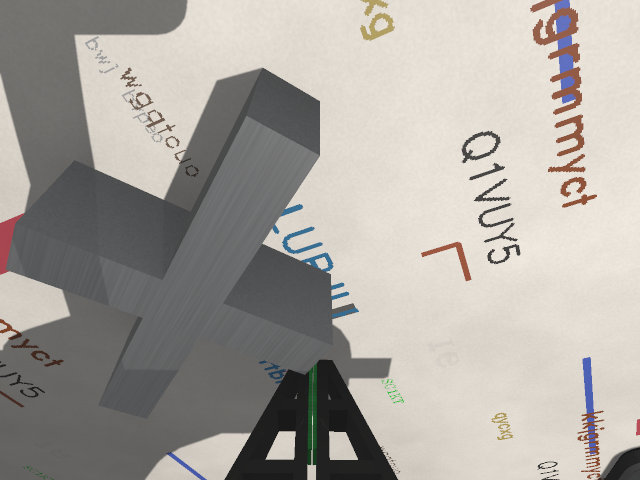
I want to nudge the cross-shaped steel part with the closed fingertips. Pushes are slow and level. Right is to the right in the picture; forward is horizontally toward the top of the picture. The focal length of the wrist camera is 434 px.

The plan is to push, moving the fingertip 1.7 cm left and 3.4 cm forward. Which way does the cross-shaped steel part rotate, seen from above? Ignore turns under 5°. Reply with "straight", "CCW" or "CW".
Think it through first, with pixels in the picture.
The push goes from (313, 369) to (249, 292).
In the picture, it goes mostly up.
The center of mass is at (195, 272).
The push's line passes right of the center of mass.
Pushing up, right of the center of mass, turns it counterclockwise.
Answer: CCW

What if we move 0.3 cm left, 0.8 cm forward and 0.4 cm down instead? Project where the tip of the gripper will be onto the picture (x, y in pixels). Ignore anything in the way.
(302, 342)

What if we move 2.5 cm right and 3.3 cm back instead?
(382, 423)
